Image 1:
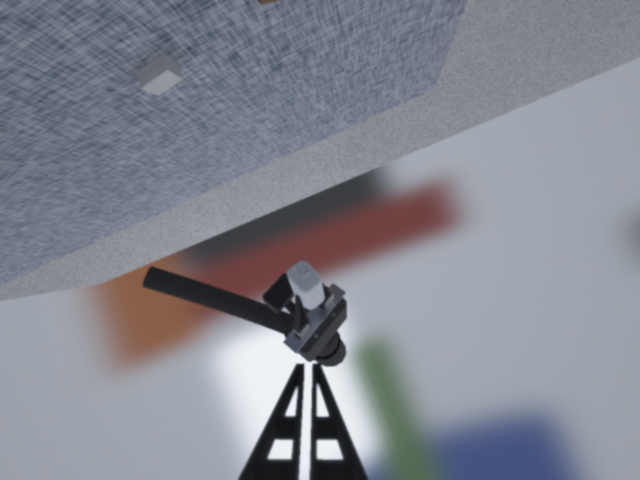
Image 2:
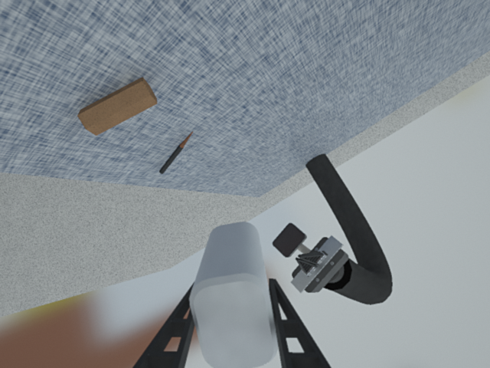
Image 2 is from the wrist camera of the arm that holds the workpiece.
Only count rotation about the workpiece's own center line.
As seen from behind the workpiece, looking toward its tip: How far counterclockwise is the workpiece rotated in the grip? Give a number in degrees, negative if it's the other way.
+11
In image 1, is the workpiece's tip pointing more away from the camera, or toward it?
toward
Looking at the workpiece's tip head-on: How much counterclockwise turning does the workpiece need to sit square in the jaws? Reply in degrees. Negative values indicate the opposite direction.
+11
